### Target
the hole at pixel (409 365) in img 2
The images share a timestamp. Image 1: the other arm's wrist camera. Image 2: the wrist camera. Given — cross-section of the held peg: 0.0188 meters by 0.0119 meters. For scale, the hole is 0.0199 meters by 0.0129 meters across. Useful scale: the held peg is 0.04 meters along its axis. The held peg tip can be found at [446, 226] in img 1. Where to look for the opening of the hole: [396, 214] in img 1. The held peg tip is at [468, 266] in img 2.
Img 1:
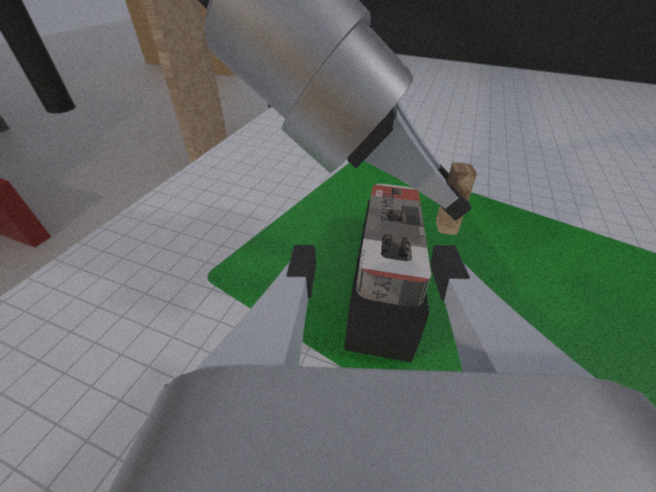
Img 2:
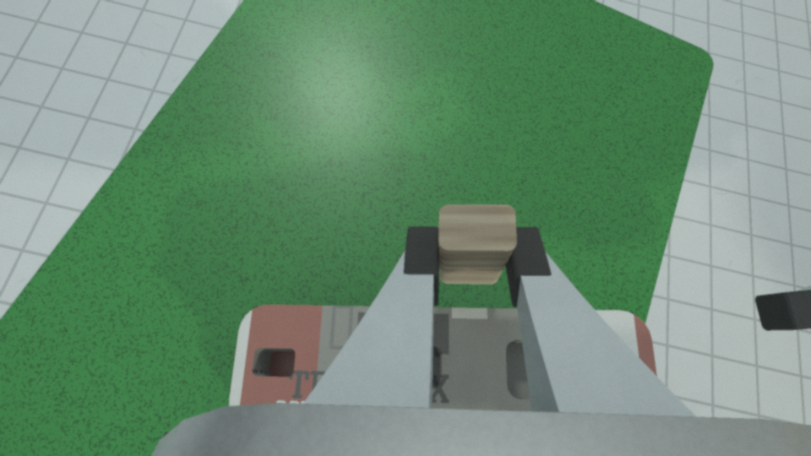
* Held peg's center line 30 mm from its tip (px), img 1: [459, 183]
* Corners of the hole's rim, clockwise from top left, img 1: [387, 207], [405, 210], [405, 222], [387, 219]
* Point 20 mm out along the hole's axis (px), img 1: [401, 189]
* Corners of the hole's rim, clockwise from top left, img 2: [379, 344], [440, 345], [440, 388], [377, 386]
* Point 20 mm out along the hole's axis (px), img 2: [404, 362]
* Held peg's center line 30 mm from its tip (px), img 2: [474, 239]
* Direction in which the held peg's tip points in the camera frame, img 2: [0.07, 0.32, 0.95]
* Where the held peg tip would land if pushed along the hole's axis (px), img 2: [467, 269]
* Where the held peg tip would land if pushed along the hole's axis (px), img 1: [444, 233]
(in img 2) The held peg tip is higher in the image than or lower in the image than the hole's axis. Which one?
Higher
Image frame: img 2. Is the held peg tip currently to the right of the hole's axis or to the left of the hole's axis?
Right
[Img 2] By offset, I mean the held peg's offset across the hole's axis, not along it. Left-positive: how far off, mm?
-19.8 mm
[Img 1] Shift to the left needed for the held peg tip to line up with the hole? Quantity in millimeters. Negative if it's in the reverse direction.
34.3
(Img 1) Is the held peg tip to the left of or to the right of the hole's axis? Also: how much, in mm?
Right, 34.3 mm
